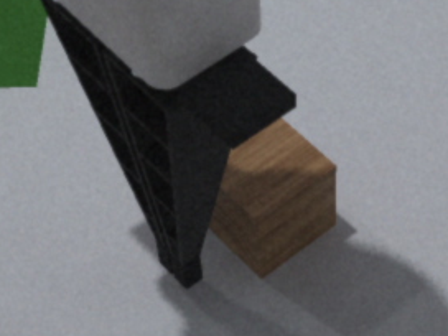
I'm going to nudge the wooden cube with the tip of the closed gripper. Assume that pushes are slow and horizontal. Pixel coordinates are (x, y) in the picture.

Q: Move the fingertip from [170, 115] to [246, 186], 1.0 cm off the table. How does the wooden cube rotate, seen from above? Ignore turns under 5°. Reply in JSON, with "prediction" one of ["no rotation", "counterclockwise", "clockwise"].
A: {"prediction": "no rotation"}
